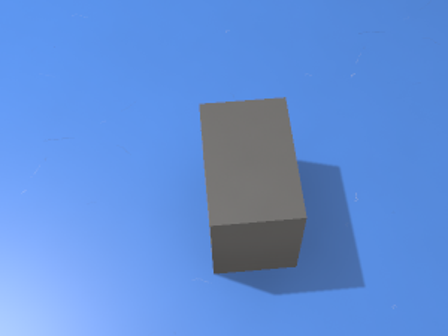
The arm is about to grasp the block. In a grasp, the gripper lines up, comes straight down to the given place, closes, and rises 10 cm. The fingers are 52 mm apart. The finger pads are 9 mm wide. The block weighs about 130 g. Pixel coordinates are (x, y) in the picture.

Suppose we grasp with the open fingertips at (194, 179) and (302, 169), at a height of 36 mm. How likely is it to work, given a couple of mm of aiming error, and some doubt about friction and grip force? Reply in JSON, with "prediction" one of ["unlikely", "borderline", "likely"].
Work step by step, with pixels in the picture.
Way in: clear.
The fingers overlap it by 14 mm from their tips.
Width at the pads: 41 mm
Once gripped, the pads press on it head-on.
Weight: about 130 g
Center of mass: (249, 187), 1 mm horizontally from the middle of where it's gripped
The pads can hold that.
Answer: {"prediction": "likely"}
